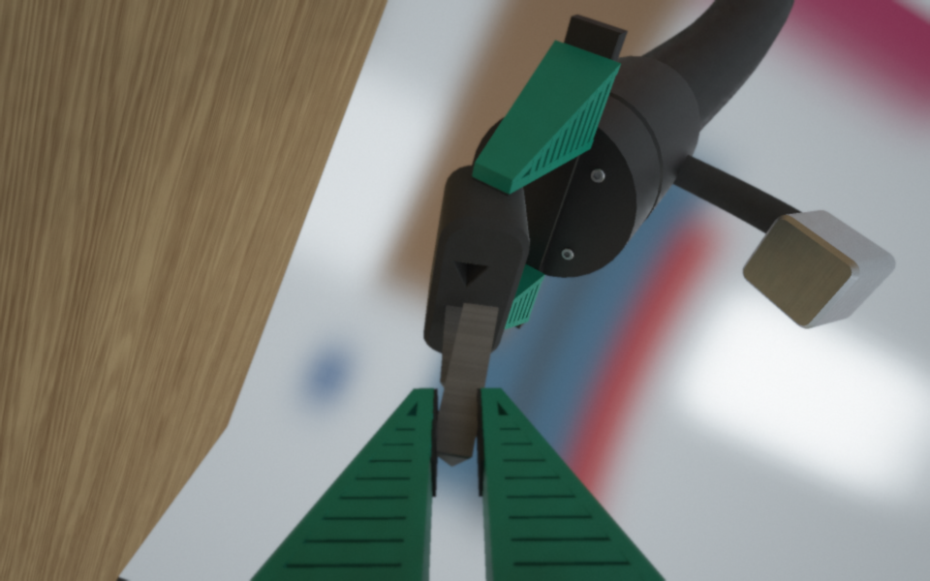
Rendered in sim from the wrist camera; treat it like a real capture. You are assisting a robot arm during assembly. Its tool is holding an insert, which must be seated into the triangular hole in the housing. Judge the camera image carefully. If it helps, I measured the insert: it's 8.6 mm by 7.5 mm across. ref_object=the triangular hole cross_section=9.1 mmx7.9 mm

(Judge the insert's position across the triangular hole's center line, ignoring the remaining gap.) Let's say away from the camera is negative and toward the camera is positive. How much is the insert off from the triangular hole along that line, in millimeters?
-2.4 mm
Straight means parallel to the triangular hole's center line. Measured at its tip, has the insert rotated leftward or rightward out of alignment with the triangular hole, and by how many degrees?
Rightward, 9°
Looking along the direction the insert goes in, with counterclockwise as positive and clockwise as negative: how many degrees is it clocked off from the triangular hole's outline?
9°
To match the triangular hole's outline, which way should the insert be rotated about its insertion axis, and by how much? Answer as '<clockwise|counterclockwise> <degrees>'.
clockwise 9
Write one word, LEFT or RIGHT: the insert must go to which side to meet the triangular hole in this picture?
LEFT
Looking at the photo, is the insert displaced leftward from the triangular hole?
No
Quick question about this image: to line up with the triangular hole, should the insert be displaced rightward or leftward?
It should be displaced leftward.
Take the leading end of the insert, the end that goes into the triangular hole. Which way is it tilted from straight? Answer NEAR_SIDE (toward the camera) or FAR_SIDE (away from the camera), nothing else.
NEAR_SIDE
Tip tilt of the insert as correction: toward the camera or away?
As correction, the tip should be tilted 10° away from the camera.
